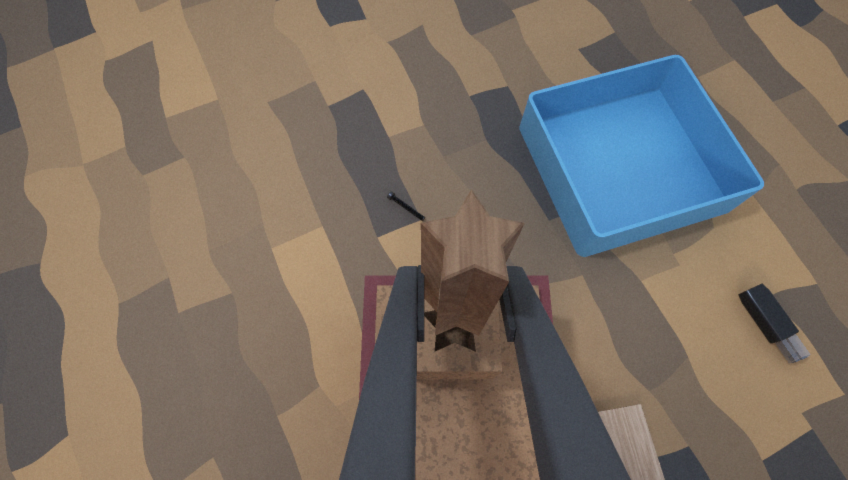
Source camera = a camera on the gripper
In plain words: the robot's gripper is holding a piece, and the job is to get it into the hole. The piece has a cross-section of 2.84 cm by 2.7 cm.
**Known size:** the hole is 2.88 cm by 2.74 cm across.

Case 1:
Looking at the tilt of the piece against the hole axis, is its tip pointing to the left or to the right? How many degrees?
0 deg
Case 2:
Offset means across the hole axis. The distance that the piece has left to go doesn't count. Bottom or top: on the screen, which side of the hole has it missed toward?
top
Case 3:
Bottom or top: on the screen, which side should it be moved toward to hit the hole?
bottom
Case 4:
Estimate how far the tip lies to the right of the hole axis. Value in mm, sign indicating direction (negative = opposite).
-0.3
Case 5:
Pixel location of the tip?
(455, 306)
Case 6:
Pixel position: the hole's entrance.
(454, 323)
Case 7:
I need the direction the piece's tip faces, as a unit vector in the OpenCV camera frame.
[0.00, 0.38, 0.93]
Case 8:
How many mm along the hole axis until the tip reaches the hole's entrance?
Hard to tell from nearly end-on: roughly 2 to 24 mm. A look from the side would settle it.
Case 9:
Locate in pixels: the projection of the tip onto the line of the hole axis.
(456, 315)
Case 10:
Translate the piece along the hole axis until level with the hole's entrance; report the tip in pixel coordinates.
(453, 315)
